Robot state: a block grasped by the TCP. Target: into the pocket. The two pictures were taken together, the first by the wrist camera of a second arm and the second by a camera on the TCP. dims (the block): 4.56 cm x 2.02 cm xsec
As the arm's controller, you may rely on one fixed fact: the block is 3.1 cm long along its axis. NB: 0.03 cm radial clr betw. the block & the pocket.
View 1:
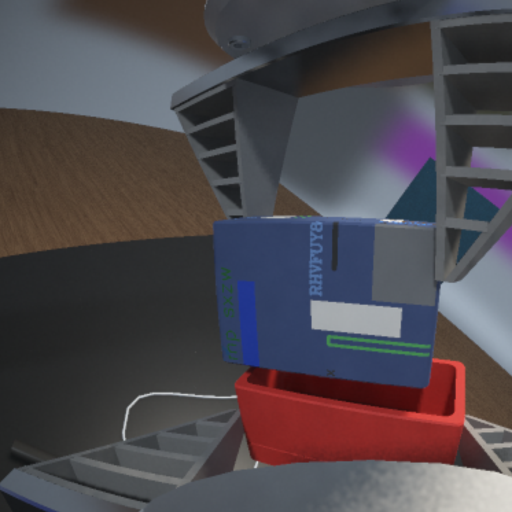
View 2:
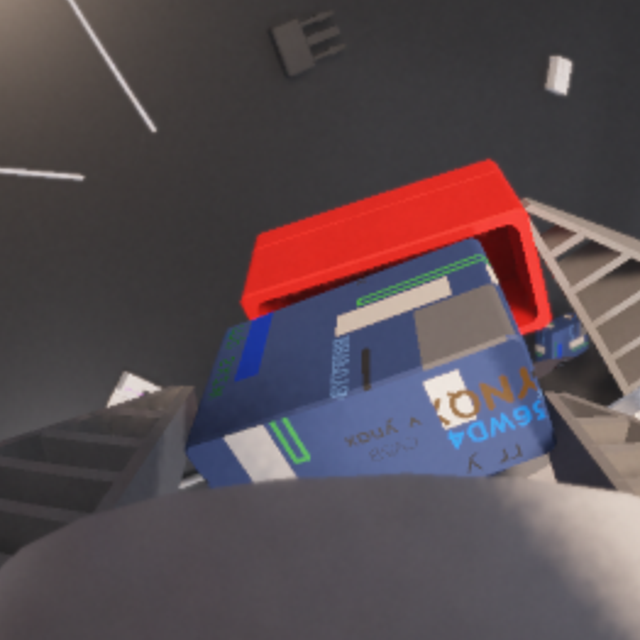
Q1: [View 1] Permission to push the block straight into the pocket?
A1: No. Tilt the block's tail end 5 degrees closer to the camera, pivoting on its leading end. Turn it 3 degrees clockwise, as seen from its tail end. Shift the block 5.7 mm right and 2.2 mm closer to the camera. Then slide it straight in.
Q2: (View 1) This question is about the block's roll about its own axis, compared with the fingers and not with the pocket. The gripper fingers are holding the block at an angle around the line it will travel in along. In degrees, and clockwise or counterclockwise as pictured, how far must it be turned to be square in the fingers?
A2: 24 degrees, clockwise
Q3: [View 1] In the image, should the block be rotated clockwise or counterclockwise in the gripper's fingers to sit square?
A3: clockwise
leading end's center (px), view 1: [329, 357]
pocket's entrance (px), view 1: [354, 374]
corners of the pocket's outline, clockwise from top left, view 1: [281, 341], [456, 364], [454, 417], [243, 381]
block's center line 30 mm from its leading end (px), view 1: [330, 223]
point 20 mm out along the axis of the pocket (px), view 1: [355, 291]
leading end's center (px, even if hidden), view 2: [367, 334]
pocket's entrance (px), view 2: [401, 314]
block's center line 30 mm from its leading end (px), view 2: [370, 450]
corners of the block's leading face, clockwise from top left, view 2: [225, 331], [475, 237], [509, 334], [275, 415]
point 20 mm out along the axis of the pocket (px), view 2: [413, 388]
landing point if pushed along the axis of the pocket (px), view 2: [366, 322]
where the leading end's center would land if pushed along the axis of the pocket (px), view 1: [329, 369]
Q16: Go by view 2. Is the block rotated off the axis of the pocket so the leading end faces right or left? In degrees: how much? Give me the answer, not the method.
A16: right, 1 degree
